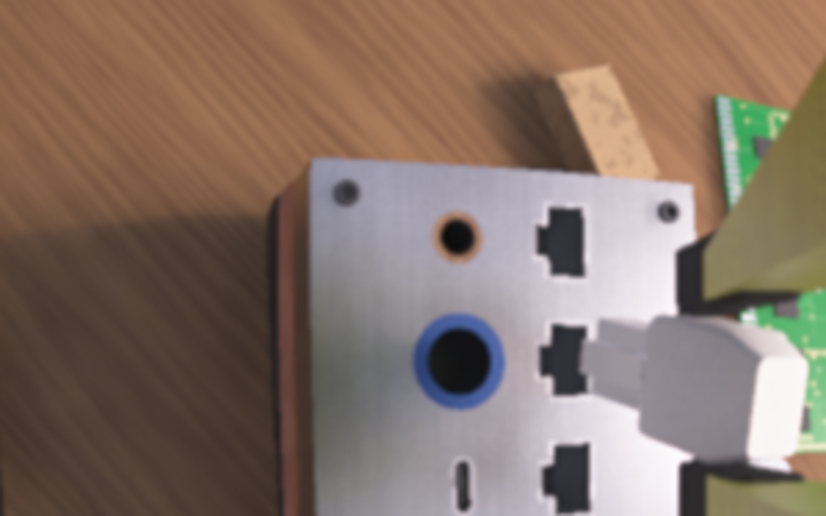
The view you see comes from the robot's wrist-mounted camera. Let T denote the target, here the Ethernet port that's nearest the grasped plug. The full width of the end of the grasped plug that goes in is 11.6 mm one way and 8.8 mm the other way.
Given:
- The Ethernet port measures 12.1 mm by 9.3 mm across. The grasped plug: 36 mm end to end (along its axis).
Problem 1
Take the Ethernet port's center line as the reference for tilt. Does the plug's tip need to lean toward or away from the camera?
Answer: It needs to lean away from the camera.

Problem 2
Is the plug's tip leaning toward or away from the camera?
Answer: It's leaning toward the camera.

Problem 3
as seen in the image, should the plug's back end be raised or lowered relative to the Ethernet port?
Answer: it should be raised.

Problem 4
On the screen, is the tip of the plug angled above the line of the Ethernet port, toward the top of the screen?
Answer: Yes
